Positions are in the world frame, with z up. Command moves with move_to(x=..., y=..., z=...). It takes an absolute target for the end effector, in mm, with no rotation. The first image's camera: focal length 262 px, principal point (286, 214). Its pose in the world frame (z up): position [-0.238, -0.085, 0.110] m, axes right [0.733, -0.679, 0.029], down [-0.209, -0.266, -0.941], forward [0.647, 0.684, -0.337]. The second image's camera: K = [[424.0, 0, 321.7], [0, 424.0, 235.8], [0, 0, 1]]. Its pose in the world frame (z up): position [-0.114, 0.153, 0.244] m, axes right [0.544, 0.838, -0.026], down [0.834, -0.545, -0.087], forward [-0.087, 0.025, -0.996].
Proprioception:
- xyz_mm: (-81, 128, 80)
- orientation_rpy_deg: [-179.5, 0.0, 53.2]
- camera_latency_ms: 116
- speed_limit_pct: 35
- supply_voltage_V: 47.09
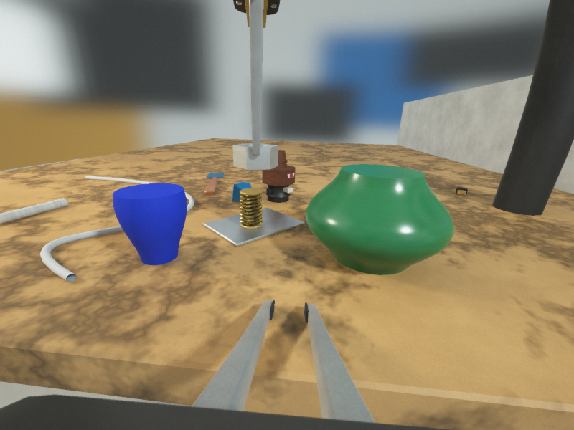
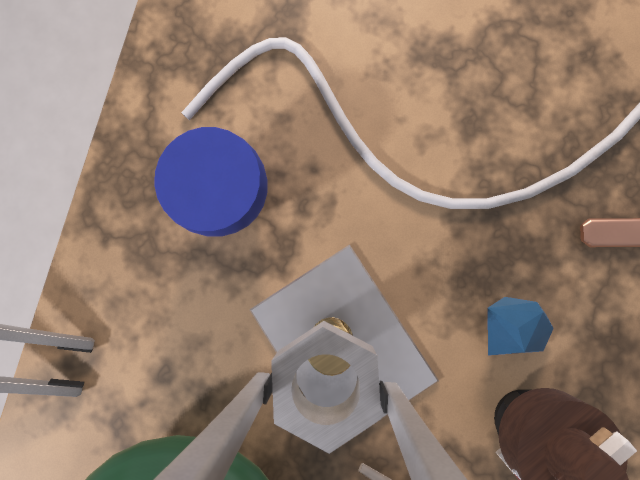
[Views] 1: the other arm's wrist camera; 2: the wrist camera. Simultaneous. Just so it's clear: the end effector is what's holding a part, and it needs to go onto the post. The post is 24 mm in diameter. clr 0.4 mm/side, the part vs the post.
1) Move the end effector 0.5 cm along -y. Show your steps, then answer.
Now at (-81, 128, 80)
Move by (0, -5, 0)
x: -81 + 0 = -81
y: 128 - 5 = 123
z: 80 + 0 = 80
=> move_to(x=-81, y=123, z=80)

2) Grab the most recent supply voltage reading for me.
47.09 V

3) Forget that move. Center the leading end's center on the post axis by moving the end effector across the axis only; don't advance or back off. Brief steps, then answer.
Now at (-81, 128, 80)
Move by (-4, 4, 0)
x: -81 - 4 = -85
y: 128 + 4 = 132
z: 80 + 0 = 80
=> move_to(x=-85, y=132, z=80)
